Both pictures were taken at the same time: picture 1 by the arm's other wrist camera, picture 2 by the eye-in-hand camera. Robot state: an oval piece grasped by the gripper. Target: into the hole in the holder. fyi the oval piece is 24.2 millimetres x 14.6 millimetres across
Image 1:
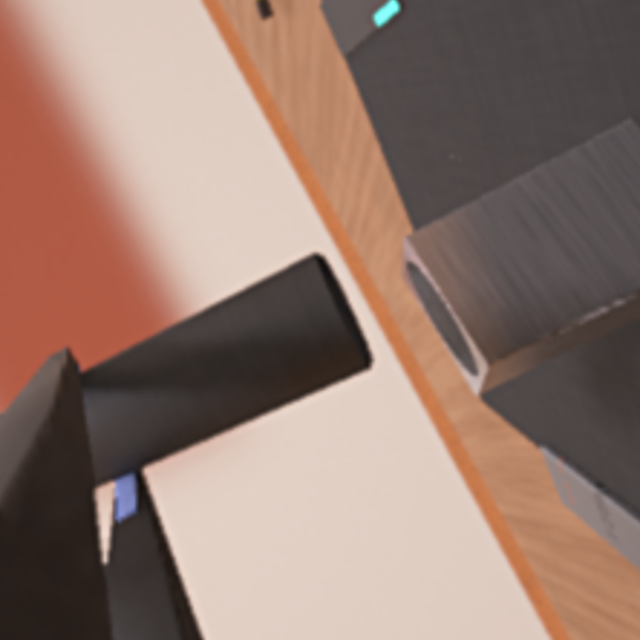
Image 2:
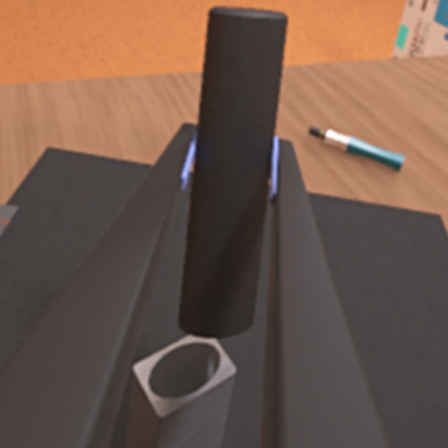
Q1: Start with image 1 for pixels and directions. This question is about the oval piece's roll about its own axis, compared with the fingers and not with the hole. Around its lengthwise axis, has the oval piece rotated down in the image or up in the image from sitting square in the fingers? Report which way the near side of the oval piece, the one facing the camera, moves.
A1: up

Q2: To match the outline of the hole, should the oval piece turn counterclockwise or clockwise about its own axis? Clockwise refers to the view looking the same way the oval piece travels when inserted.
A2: counterclockwise

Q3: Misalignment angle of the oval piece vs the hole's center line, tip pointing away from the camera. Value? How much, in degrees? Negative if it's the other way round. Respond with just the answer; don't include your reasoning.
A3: -14.0

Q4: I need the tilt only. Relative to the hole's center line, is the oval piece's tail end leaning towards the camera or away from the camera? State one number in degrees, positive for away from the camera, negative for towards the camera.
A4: 14.0

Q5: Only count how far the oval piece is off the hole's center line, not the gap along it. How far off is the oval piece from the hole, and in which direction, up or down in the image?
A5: 9 mm up

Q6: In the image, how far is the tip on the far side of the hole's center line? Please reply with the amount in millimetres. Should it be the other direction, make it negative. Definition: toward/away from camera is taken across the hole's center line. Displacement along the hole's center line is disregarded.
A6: 3

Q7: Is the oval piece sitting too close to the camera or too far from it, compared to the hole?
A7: Too far

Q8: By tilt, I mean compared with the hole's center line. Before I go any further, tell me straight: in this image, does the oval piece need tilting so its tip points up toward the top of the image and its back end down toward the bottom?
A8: Yes

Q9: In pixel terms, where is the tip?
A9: (349, 307)

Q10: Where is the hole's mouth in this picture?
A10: (441, 317)

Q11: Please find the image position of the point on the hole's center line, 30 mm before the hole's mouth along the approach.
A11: (286, 395)

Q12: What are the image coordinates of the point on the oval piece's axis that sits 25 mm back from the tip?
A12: (229, 364)

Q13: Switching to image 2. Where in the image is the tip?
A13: (216, 324)

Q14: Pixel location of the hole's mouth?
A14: (185, 368)

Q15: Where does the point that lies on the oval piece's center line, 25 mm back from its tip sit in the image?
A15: (224, 249)

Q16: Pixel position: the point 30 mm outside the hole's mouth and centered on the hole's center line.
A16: (196, 296)

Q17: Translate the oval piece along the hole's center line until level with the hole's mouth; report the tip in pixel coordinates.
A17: (211, 353)

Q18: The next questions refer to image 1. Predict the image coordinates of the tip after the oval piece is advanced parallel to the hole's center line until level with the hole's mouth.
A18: (413, 274)
